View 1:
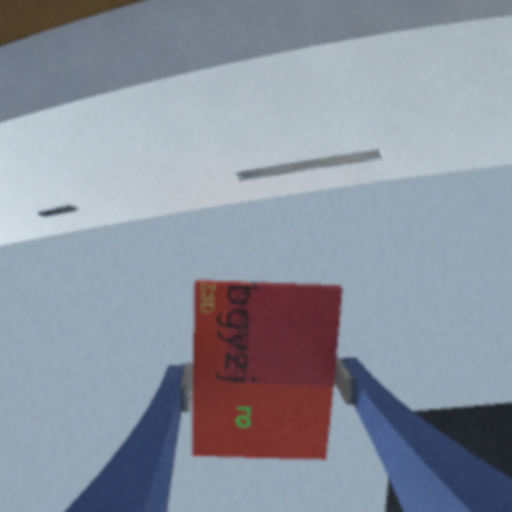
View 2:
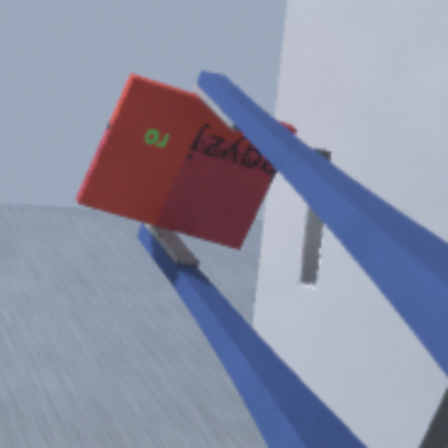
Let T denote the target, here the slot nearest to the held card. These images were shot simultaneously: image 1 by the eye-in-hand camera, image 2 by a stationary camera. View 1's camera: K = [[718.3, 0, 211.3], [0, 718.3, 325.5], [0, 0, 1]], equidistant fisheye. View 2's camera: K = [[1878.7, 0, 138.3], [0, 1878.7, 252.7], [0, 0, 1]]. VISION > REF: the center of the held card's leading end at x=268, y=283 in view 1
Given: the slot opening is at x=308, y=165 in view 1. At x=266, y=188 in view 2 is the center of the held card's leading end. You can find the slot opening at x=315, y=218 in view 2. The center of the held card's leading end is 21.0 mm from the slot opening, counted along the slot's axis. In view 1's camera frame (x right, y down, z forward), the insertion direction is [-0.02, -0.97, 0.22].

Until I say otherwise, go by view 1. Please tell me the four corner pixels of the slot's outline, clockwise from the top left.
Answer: x=234, y=173, x=379, y=149, x=382, y=158, x=241, y=180
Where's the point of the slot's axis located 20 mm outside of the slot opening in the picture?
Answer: x=315, y=276
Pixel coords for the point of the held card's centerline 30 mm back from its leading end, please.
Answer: x=259, y=446
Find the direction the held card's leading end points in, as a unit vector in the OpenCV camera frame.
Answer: [0.02, -0.94, -0.34]
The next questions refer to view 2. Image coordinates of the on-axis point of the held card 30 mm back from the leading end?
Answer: x=114, y=142
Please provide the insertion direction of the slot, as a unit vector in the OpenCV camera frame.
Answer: [0.61, -0.09, 0.79]
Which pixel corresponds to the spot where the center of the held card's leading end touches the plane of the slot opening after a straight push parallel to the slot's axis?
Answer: x=330, y=181
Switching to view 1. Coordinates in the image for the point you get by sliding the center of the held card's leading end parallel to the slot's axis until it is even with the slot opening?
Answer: x=263, y=166
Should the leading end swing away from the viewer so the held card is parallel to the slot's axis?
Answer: Yes
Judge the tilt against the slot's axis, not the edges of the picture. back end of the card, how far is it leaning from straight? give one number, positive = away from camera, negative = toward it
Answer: +33°
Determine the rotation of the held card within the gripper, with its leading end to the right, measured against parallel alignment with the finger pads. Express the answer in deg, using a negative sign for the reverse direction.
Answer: 4
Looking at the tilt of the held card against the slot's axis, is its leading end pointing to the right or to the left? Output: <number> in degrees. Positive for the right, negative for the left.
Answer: 6
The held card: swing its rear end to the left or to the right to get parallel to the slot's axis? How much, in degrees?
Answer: Right, 6 degrees
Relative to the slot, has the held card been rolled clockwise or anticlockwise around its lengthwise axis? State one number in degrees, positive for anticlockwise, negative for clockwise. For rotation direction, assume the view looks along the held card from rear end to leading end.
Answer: -19
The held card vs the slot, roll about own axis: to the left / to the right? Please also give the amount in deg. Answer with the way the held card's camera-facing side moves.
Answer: Right, 19 degrees
